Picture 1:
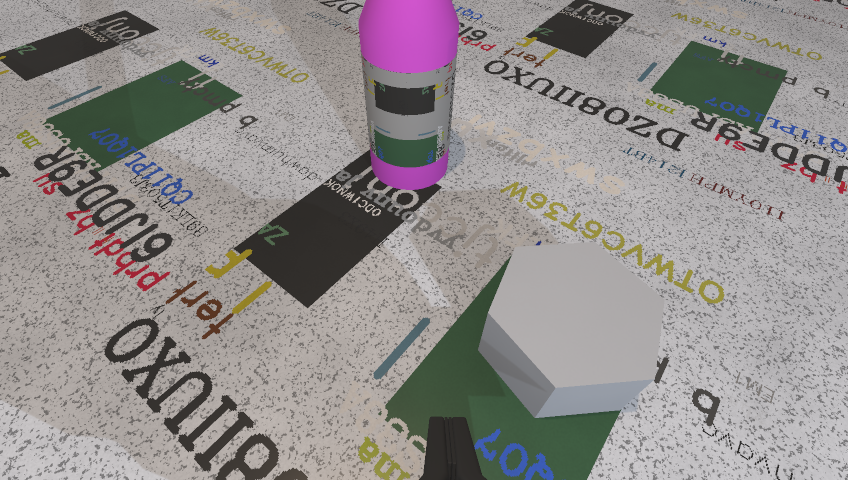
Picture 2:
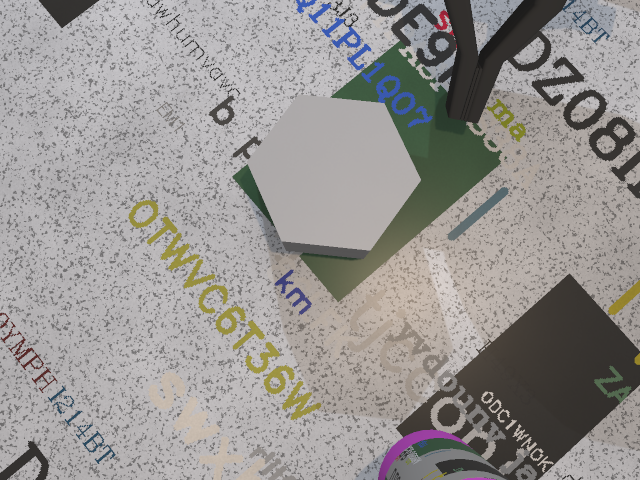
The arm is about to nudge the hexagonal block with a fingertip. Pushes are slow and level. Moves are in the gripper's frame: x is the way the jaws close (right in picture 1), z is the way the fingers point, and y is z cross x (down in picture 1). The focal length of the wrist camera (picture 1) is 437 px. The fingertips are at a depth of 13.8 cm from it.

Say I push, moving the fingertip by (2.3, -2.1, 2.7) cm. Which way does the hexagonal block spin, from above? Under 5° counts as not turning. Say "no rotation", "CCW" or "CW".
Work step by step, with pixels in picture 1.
The push goes from (446, 440) to (508, 342).
In picture 1, it goes mostly up.
The center of mass is at (566, 326). Projected to the push's height, it's at (561, 333).
The push's line passes left of the center of mass.
Pushing up, left of the center of mass, turns it clockwise.
Answer: CW
